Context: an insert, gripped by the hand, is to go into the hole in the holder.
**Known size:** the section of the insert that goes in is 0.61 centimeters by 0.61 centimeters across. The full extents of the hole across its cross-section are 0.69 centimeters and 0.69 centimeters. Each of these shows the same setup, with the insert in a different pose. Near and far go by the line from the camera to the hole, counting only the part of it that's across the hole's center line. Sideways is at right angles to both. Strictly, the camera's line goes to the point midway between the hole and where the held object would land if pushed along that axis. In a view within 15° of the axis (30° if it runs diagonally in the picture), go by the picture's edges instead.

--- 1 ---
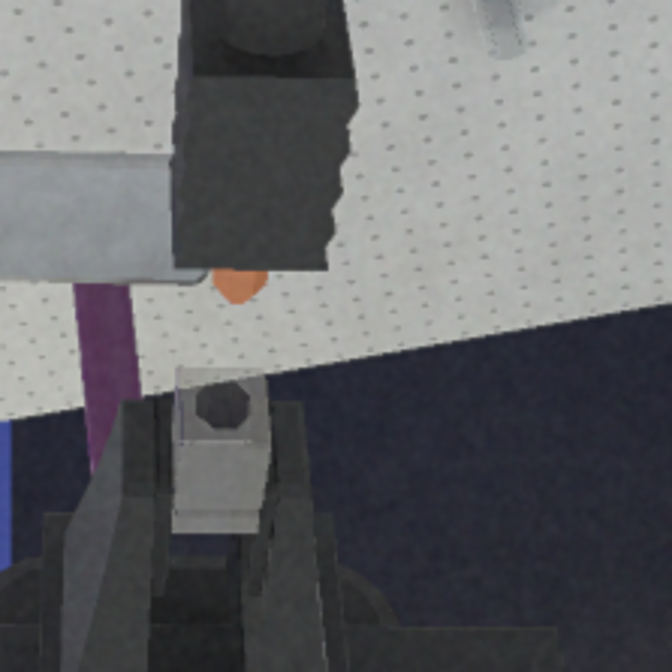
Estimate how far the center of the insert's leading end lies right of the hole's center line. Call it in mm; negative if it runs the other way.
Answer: 0.0

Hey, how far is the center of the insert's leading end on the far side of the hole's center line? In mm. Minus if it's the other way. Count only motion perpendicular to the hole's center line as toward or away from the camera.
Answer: 0.0

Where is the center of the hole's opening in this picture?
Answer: [223, 404]

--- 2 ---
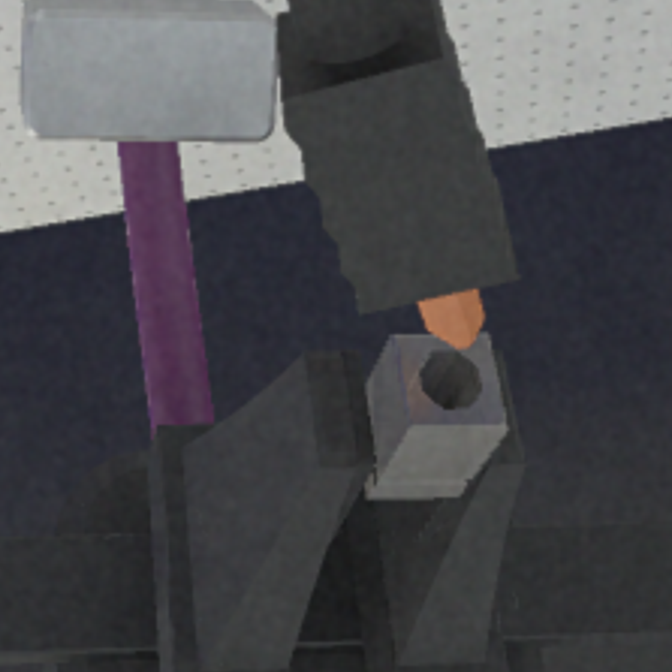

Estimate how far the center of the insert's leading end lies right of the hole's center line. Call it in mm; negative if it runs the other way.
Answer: -1.1

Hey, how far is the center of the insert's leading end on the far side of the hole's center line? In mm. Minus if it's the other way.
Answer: 1.5

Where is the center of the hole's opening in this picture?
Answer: [450, 379]

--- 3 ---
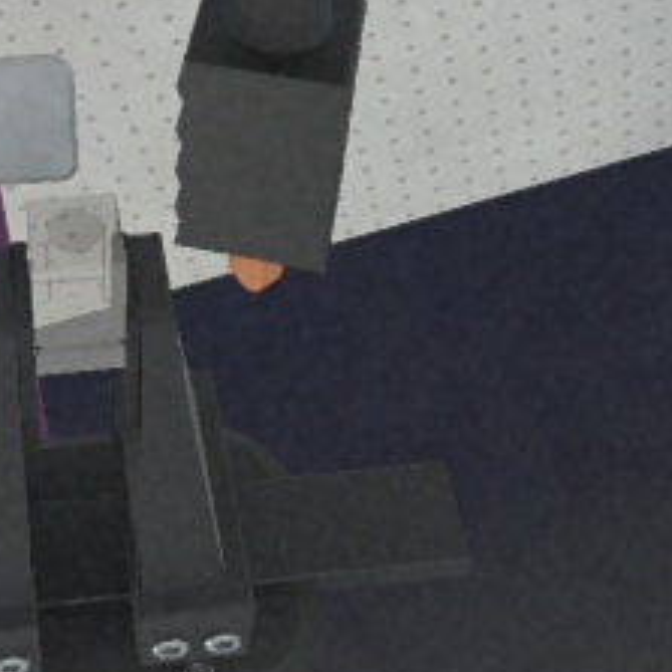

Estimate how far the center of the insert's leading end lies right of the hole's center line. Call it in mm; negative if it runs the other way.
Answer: 21.7

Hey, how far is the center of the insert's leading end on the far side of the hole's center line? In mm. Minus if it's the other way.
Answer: -7.9

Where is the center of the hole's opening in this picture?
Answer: [75, 229]

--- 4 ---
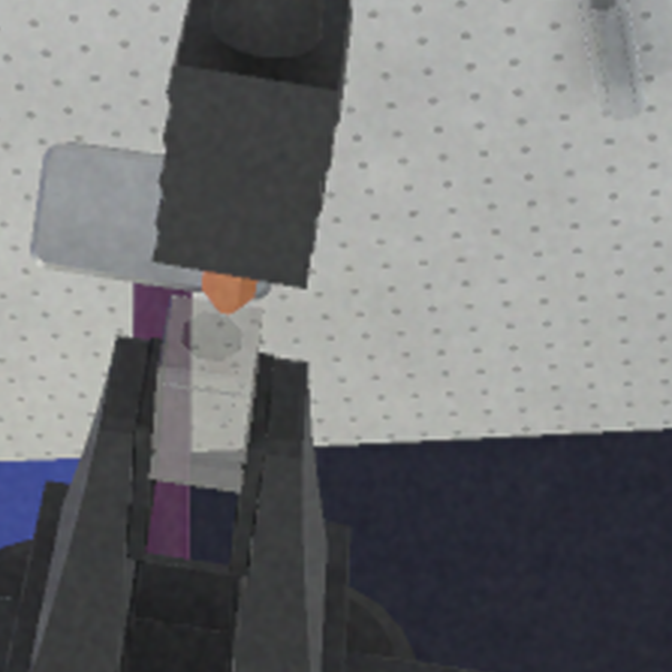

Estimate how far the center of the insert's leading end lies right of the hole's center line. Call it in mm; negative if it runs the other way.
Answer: 1.3

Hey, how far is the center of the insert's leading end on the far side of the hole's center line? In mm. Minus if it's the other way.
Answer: 0.0

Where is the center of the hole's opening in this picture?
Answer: [211, 336]
